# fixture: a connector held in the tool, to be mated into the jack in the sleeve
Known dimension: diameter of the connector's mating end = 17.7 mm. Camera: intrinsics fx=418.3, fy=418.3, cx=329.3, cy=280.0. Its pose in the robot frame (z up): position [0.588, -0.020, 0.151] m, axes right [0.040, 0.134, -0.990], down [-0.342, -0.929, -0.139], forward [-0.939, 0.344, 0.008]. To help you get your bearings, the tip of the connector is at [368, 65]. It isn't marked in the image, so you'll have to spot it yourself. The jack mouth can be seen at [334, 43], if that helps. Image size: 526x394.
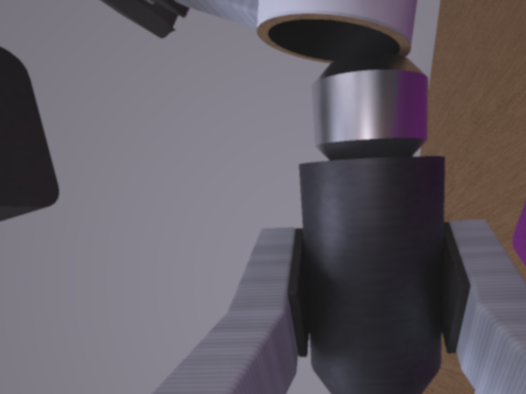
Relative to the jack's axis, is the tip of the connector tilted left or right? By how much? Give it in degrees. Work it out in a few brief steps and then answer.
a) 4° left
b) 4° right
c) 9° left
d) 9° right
Tip at [368, 65]
50 mm back along its center line: [375, 367]
If it were straight, that would be at [333, 366]
The difference has a component of 41.2 px right
At about 5.53 px/mm, that's 41.2 / 5.53 = 7.5 mm
Its back end leans asin(7.5 / 50) = 9° that way, so its tip points left
Answer: c
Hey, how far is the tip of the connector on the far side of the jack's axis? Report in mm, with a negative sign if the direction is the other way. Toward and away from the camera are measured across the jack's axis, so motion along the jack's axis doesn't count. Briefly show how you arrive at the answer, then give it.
Tip at [368, 65], jack at [334, 43]
Gap along the axis ≈ 1.1 mm
Pushed straight in, it lands at [369, 57]
Its miss has a component of 10.1 px to the far side
Scale that way ≈ 2.02 px/mm
Offset = 10.1 / 2.02 = 5.0 mm
Answer: 5.0
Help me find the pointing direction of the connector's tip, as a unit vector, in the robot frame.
[0.56, 0.81, 0.18]
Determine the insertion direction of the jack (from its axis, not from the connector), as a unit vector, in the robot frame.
[0.56, 0.83, 0.03]
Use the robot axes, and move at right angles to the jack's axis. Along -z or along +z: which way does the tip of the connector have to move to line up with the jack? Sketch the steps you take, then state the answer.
Move right ≈ -5.3 mm, along [0.00, 0.04, -1.00]
Move to the far side ≈ -5.0 mm, along [-0.83, 0.56, 0.02]
z: -5.3 × -1.0 + -5.0 × 0.02 = 5.2 mm
Answer: +z
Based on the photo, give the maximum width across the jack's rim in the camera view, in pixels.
133
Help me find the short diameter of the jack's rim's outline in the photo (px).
41
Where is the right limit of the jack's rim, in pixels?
[399, 50]
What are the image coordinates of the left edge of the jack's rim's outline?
[268, 36]
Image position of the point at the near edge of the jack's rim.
[333, 19]
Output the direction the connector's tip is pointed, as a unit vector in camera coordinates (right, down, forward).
[-0.05, -0.97, -0.24]
